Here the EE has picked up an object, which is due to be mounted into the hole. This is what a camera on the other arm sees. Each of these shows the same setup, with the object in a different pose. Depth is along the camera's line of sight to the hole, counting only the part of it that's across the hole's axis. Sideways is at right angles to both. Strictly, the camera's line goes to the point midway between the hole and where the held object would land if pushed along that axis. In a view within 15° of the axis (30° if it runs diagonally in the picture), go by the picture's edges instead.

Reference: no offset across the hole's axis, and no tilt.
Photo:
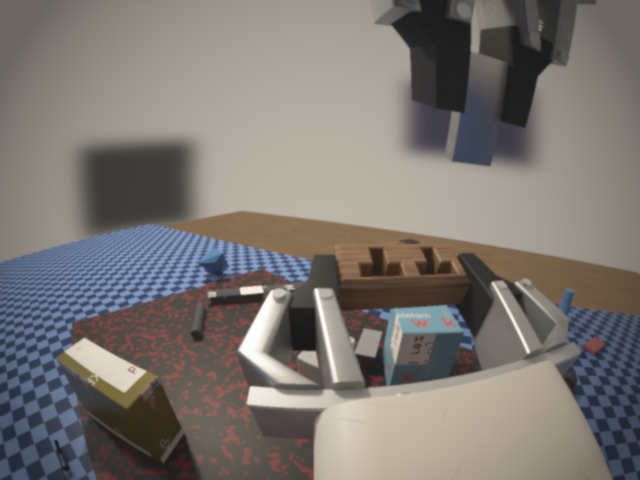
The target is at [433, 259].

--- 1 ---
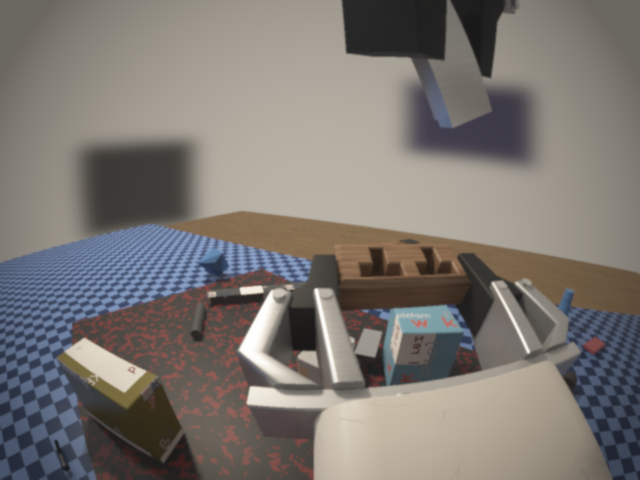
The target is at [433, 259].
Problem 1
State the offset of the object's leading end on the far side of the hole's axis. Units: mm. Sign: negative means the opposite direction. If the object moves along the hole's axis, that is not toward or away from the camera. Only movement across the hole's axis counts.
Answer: -15
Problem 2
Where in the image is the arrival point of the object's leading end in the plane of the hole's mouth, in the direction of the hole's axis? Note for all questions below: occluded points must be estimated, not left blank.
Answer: [417, 277]
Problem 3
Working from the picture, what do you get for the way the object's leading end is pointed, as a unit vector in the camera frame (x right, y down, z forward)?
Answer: [0.43, 0.79, 0.44]

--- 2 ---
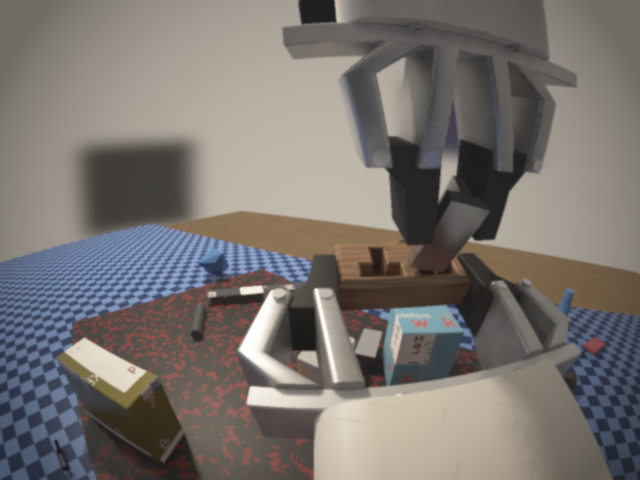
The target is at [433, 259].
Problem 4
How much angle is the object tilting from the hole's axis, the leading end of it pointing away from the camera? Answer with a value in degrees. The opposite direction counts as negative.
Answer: 8
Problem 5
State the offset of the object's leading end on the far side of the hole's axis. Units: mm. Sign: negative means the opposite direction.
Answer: -3
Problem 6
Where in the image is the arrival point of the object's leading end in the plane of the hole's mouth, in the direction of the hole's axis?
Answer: [421, 260]
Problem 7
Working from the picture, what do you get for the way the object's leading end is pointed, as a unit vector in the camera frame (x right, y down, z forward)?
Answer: [-0.14, 0.64, 0.76]

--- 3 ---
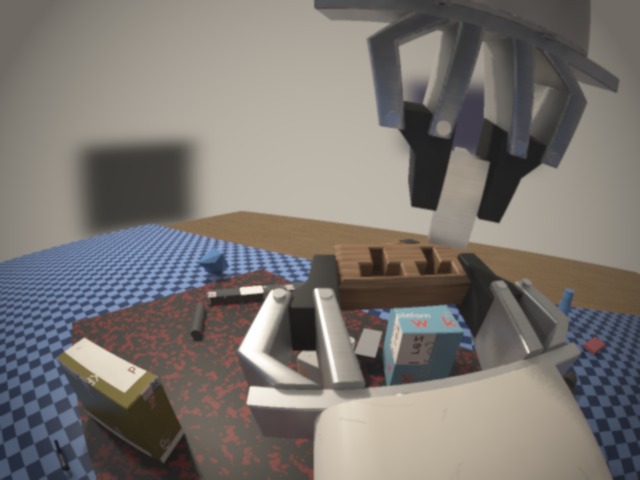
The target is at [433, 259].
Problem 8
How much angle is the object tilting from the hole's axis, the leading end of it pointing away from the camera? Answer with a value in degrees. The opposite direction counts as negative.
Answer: -2
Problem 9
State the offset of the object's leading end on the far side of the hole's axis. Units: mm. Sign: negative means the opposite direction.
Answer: 2
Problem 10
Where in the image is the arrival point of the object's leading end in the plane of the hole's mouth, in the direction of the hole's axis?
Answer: [438, 259]
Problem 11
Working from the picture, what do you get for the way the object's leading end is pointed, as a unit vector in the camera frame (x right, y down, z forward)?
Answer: [0.01, 0.84, 0.55]

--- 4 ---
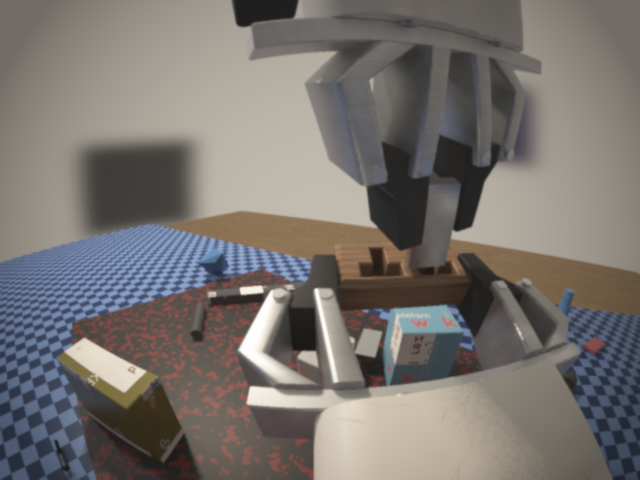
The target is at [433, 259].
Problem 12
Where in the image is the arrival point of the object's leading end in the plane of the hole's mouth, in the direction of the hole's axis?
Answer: [419, 259]
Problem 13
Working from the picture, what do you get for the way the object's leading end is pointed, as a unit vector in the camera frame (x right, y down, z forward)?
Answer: [0.10, 0.81, 0.58]

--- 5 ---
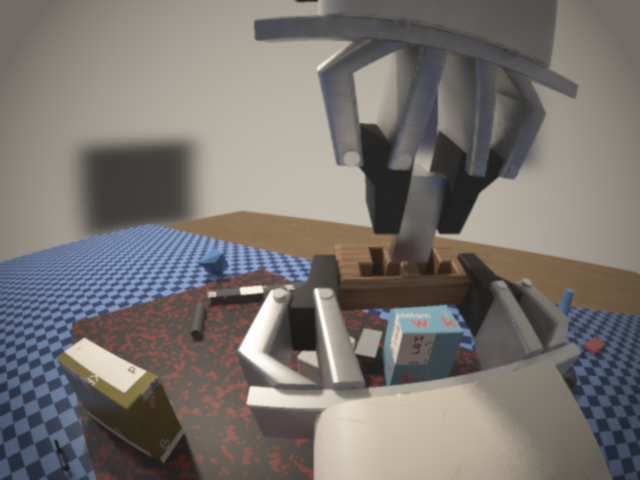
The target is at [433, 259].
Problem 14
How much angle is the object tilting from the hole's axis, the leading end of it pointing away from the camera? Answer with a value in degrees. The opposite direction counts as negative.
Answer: -3
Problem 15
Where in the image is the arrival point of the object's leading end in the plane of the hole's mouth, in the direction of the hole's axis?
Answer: [404, 255]
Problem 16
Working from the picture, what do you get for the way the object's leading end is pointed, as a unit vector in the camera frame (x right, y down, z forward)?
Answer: [0.00, 0.84, 0.54]

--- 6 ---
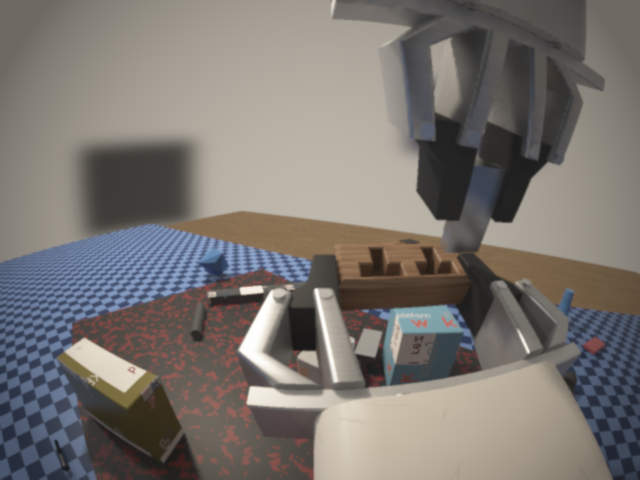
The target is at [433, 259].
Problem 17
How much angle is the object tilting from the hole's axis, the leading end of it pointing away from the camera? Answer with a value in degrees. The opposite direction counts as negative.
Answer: 0
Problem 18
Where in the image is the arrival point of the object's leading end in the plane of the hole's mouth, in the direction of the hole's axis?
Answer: [446, 261]
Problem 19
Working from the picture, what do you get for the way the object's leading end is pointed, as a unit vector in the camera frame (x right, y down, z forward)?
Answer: [0.00, 0.81, 0.59]

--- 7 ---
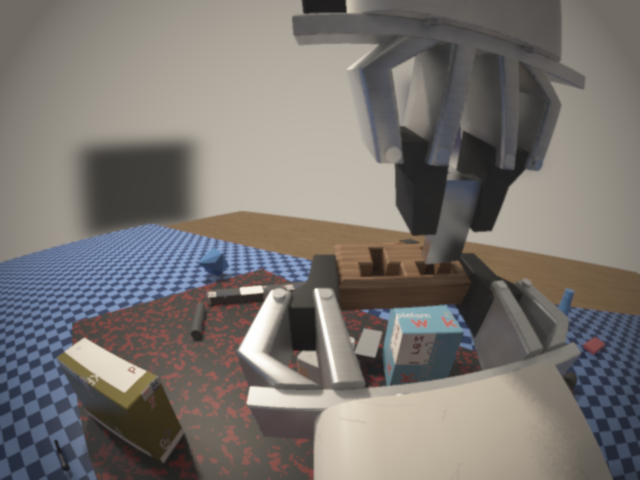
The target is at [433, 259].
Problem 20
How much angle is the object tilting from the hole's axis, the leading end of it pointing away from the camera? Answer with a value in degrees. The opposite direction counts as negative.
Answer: 2
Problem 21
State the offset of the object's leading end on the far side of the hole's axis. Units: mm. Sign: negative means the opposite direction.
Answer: 0
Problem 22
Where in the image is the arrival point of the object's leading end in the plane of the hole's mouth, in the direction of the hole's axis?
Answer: [433, 259]
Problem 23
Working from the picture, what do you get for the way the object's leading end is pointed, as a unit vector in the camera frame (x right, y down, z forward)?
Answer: [0.05, 0.81, 0.59]
